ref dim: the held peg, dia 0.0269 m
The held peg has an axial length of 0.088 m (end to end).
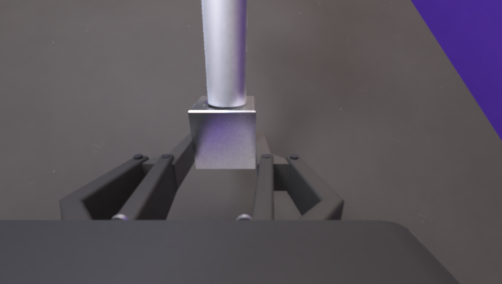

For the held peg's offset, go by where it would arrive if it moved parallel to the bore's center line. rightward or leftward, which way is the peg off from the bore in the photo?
rightward
